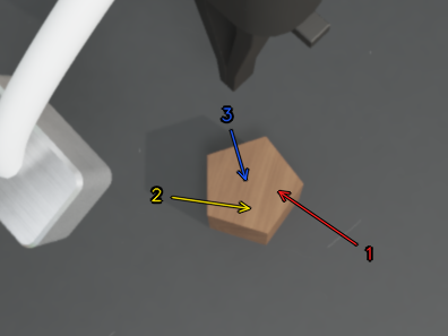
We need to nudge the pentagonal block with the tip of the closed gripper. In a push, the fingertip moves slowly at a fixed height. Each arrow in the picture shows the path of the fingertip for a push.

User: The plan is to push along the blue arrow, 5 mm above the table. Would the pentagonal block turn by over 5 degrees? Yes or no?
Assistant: No
